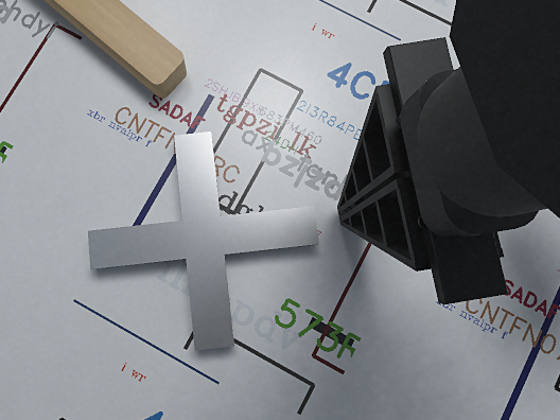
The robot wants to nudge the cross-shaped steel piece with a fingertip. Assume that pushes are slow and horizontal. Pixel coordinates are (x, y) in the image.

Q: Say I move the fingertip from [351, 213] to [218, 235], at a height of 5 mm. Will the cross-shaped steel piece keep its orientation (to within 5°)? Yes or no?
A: Yes
